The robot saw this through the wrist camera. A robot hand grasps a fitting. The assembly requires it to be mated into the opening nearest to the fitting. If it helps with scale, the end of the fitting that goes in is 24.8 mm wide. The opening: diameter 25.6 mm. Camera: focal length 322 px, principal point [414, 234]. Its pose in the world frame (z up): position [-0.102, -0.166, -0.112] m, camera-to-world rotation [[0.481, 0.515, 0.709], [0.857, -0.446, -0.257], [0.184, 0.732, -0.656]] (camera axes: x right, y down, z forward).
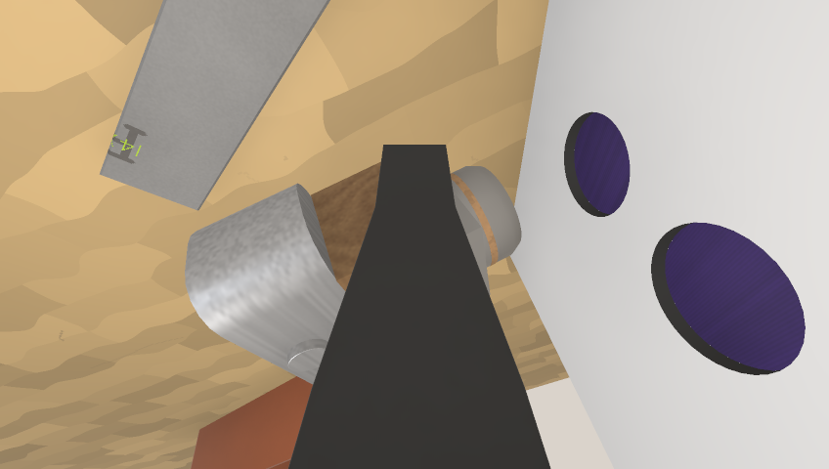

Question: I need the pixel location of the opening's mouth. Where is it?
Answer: [592, 166]

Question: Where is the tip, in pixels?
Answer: [495, 206]

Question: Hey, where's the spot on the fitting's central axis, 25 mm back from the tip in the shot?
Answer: [406, 250]

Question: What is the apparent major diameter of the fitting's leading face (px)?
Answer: 87 px

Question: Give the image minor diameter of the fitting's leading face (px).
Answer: 30 px

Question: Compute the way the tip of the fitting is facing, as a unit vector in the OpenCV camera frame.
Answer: [0.89, -0.44, 0.07]

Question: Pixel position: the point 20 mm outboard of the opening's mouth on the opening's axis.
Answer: [513, 183]

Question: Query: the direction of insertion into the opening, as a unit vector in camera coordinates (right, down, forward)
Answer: [0.98, -0.21, 0.04]

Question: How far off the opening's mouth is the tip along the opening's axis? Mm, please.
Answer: 24.8 mm

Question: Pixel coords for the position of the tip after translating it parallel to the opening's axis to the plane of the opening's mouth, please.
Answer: [589, 186]

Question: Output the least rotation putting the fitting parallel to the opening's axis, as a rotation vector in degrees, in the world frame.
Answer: [11, -5, -8]

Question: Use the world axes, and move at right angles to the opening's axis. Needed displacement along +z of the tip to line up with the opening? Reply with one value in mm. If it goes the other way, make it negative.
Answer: -1.6

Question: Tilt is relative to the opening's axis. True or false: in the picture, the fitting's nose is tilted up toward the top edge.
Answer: True

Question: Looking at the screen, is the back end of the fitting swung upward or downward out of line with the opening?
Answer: downward

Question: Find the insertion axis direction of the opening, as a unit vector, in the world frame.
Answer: [0.39, 0.92, 0.00]

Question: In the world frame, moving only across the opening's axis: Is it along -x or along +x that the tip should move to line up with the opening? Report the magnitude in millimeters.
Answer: -x, 4.7 mm

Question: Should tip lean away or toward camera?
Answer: toward

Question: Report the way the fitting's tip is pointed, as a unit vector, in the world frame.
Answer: [0.25, 0.95, -0.21]

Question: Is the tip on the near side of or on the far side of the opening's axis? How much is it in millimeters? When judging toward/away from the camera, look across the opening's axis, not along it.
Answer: Far side, 2.5 mm

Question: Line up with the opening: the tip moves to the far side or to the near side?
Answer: Near side

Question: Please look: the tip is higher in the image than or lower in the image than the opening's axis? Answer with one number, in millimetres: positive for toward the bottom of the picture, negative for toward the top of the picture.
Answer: 4.7

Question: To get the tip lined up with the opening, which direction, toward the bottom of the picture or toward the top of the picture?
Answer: Up
